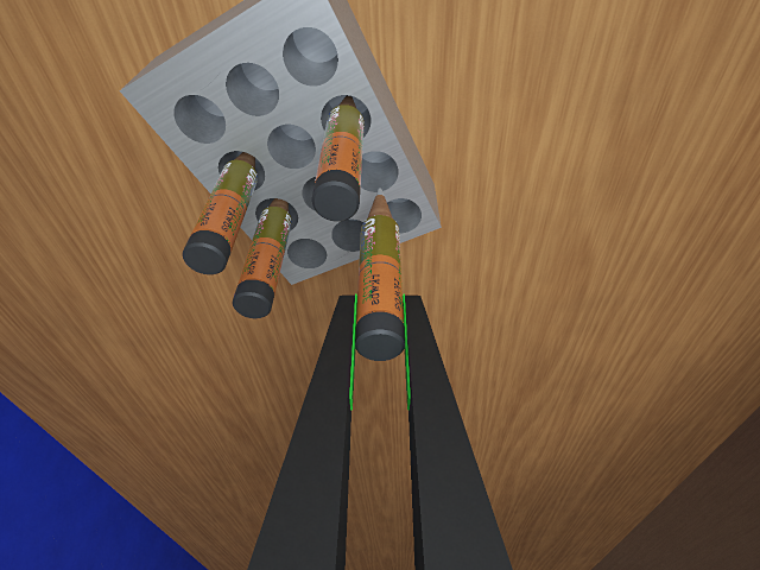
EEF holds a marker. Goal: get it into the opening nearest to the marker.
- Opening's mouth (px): (375, 172)
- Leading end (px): (380, 189)
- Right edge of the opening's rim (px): (398, 172)
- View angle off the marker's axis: 32°
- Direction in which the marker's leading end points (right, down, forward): [0.00, -0.70, 0.72]
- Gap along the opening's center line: 10 mm
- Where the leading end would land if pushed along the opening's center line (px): (380, 179)
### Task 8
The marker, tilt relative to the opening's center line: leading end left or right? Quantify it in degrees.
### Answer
0°
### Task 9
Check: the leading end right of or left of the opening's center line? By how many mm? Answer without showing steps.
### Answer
2 mm right
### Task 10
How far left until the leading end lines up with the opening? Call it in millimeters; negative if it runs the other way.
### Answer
2
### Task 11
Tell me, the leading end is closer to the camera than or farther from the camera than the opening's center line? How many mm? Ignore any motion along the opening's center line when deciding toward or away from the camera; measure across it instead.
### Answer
4 mm farther
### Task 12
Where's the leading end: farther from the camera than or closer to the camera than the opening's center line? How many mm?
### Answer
4 mm farther
